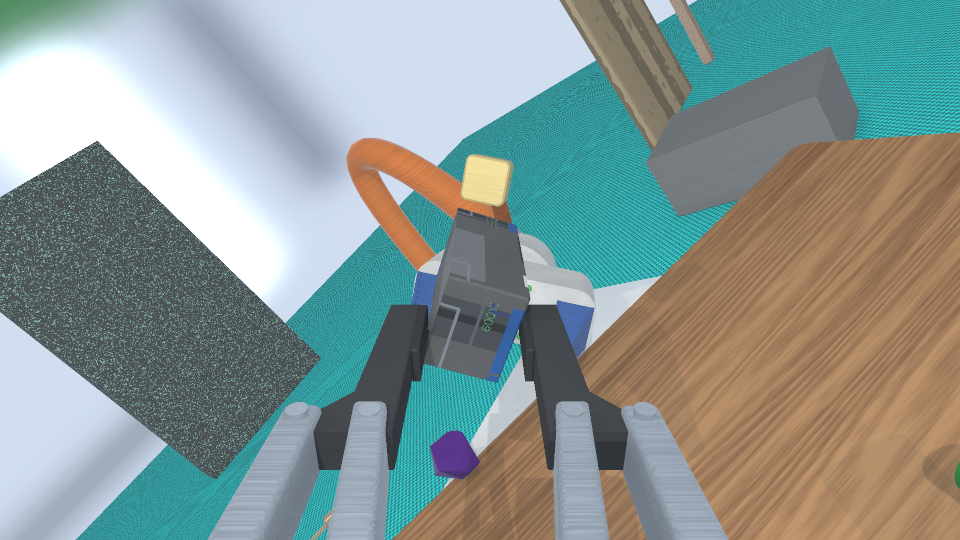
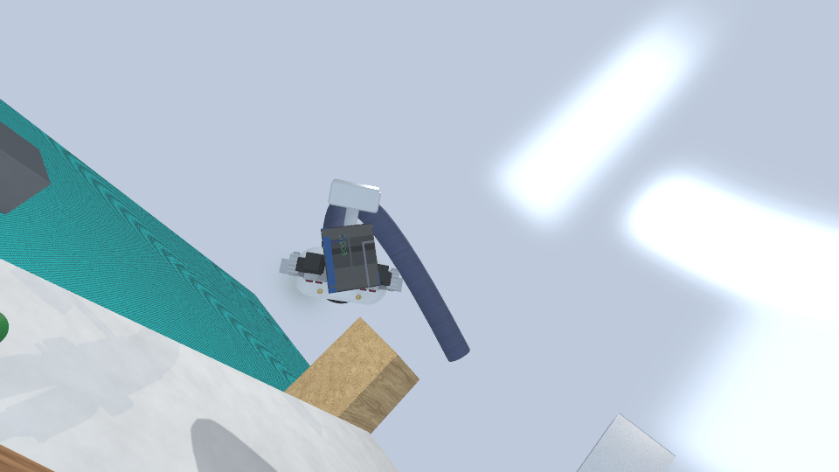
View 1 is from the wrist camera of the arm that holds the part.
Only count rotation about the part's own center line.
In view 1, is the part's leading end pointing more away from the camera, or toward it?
Away
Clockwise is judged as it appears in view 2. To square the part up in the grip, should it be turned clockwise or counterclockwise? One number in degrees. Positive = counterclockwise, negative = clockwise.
-17.5
